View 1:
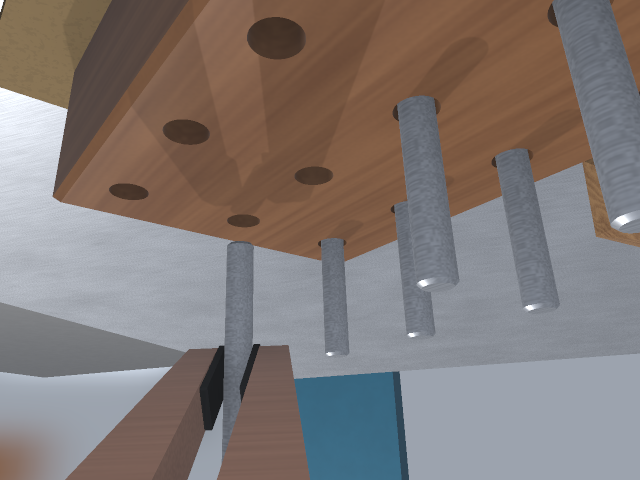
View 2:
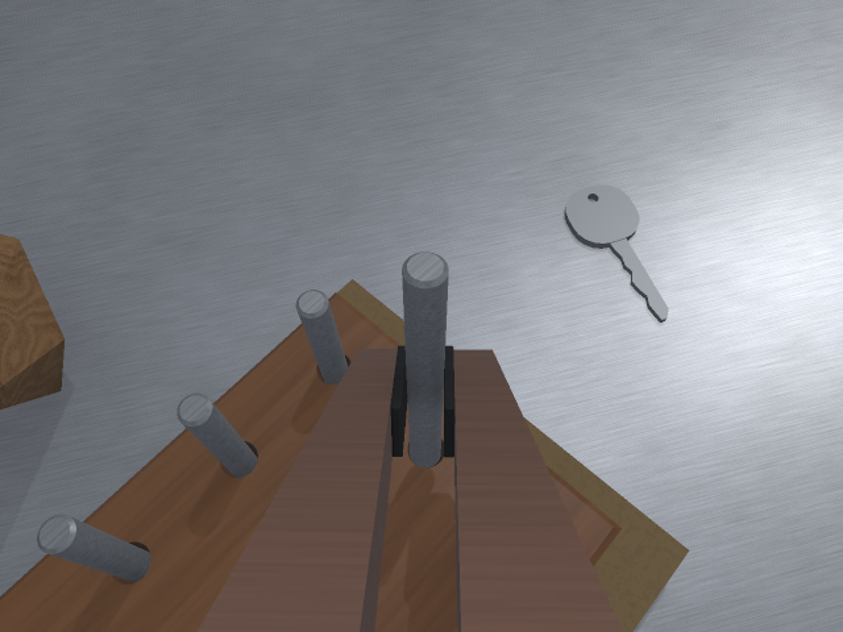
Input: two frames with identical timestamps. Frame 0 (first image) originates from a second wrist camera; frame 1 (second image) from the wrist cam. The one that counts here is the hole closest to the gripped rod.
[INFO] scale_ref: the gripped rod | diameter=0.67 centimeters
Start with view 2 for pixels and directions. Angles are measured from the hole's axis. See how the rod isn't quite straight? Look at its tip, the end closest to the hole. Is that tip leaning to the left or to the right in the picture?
Left

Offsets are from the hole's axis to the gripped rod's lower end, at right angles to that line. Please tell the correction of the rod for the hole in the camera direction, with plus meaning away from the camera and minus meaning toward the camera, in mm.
+3.5 mm

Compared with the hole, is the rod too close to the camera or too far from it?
Too close

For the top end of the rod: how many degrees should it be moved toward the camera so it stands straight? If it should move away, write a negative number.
+7°

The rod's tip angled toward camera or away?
toward

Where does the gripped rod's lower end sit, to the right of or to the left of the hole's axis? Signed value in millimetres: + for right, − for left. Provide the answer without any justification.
-0.3
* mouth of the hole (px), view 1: x=243, y=221
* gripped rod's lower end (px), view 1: x=240, y=243
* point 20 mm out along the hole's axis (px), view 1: x=242, y=294
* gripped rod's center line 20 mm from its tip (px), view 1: x=239, y=323
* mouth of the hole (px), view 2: x=426, y=449
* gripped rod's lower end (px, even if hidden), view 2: x=425, y=454
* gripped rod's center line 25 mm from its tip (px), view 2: x=425, y=399
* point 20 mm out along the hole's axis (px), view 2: x=424, y=419
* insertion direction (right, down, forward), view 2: [0.03, 0.48, 0.88]
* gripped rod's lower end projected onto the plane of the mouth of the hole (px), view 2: x=425, y=464
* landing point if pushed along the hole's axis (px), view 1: x=241, y=215
